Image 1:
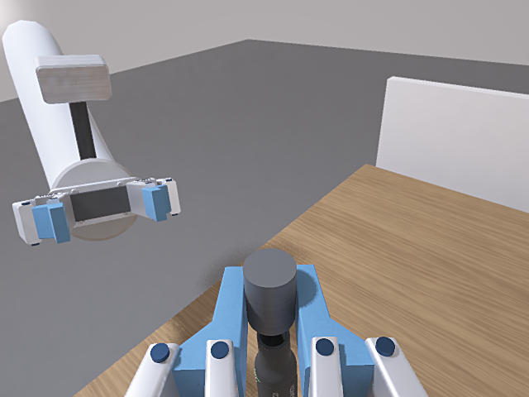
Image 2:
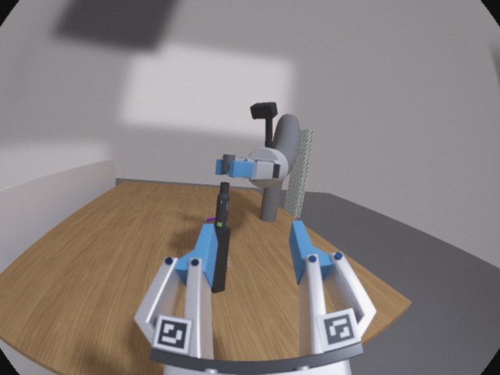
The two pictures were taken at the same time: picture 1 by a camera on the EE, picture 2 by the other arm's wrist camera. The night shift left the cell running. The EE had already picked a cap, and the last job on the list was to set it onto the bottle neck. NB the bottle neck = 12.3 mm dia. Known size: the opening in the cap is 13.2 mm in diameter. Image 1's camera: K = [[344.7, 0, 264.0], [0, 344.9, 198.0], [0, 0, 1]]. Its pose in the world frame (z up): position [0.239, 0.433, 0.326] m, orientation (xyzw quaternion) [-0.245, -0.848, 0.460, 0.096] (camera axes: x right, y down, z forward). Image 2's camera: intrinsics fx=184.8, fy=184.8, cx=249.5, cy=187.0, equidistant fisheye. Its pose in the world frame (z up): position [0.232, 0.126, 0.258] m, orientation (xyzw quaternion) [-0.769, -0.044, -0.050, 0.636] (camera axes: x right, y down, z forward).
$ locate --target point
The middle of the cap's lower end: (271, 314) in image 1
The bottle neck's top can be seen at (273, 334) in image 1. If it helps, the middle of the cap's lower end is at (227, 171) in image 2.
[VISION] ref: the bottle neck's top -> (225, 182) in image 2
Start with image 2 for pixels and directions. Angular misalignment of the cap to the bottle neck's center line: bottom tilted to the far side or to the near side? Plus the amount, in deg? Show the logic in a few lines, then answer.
If it were straight, the cap would be seen about 83° from end-on
It's seen about 84° from end-on
Its tail end leans 84 - 83 = 1° to the far side, so its bottom points to the near side
=> Near side, 1°
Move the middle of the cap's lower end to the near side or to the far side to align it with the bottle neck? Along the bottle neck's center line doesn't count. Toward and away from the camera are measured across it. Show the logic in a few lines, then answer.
Image 2: bottom at (227, 171), bottle neck at (225, 182)
Image 1: bottom at (271, 314), bottle neck at (273, 334)
Let g be the gap along the axis, d the offset away from image 2's camera, and s the offset to the right in image 2
s ≈ 1.9 mm
In image 2 it looks 15.3 mm out along the axis: 0.98 g + 0.18 d = 15.3
In image 1 it looks 6.0 mm out along the axis: 0.57 g - 0.68 d - 0.46 s = 6.0
Solving: g = 15.1 mm, d = 2.6 mm
=> Near side
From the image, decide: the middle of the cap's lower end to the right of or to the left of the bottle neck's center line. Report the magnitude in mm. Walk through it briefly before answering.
Bottom at (227, 171), bottle neck at (225, 182)
Gap along the axis ≈ 15.1 mm
Pushed straight on, it lands at (226, 182)
Its miss has a component of 1.4 px right
Scale that way ≈ 0.75 px/mm
Offset = 1.4 / 0.75 = 1.9 mm
=> Right, 1.9 mm
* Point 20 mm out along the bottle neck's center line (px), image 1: (270, 297)
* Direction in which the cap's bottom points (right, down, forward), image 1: [0.03, 0.83, 0.56]
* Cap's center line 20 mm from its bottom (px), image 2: (229, 156)
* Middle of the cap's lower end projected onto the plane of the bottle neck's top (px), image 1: (273, 341)
